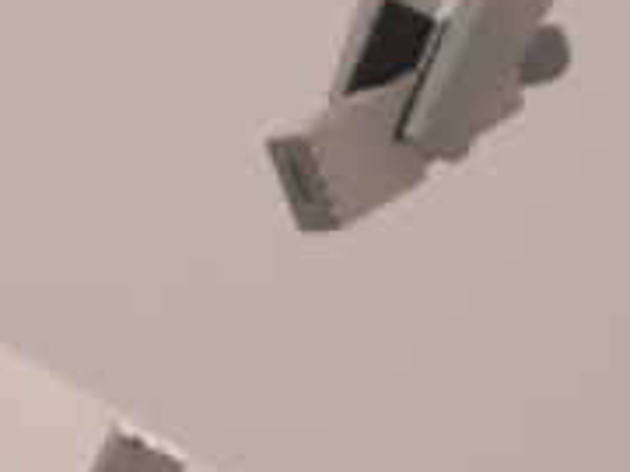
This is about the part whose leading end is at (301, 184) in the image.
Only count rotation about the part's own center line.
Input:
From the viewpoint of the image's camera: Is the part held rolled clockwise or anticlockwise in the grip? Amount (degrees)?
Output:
24° anticlockwise
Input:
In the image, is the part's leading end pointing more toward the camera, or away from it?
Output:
toward
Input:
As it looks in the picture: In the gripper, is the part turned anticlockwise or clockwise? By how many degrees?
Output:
24° anticlockwise
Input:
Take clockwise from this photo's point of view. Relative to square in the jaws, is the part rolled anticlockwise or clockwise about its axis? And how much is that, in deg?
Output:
24° anticlockwise
